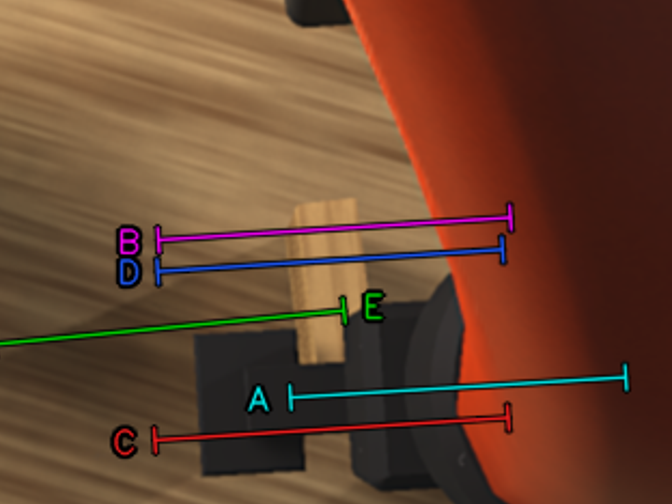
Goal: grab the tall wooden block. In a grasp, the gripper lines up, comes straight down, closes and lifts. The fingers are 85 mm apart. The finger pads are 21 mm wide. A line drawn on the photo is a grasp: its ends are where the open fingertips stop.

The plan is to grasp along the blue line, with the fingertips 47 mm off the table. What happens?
It's held firmly, and lifts cleanly.
